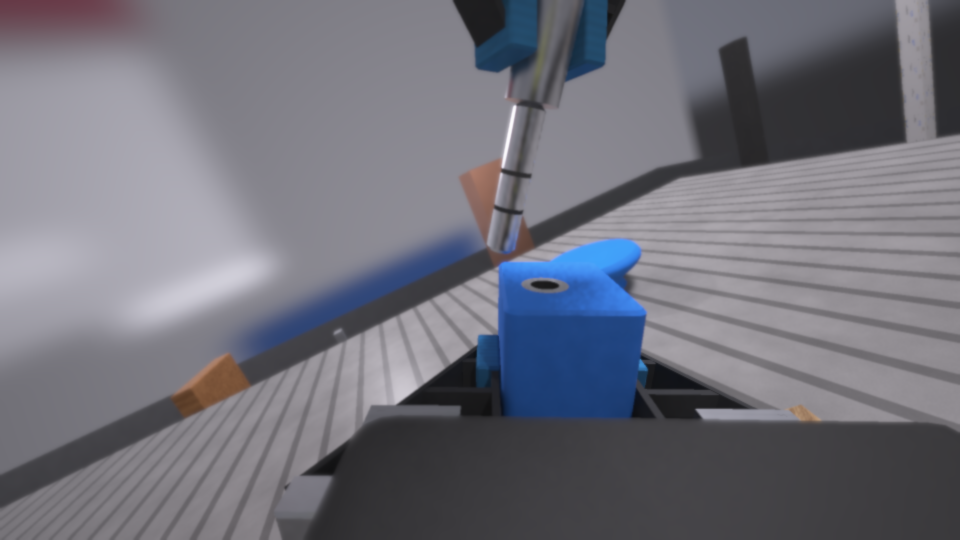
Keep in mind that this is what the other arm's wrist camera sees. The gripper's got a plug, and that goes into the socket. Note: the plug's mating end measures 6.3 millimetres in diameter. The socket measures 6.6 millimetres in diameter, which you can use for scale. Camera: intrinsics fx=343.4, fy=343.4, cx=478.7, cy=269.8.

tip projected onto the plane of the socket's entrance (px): (499, 284)
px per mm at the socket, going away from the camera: 1.4
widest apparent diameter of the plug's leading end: 20 px
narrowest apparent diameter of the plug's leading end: 6 px

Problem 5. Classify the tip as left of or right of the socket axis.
left
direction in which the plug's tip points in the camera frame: [-0.18, 0.91, 0.36]
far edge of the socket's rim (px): (544, 280)

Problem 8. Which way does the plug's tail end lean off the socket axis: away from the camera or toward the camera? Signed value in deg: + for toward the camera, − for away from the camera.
+4

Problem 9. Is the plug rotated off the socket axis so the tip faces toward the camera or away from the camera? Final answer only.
away

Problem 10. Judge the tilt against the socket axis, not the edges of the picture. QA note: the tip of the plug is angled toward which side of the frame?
Left
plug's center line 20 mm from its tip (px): (519, 157)
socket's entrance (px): (544, 285)
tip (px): (499, 250)
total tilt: 12°
